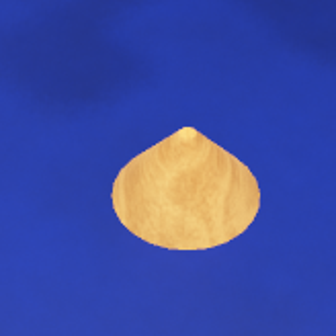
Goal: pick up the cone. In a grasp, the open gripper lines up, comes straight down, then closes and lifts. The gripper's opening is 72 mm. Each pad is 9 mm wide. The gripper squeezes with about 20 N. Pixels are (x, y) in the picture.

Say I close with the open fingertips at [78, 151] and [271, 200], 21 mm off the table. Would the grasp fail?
Yes.
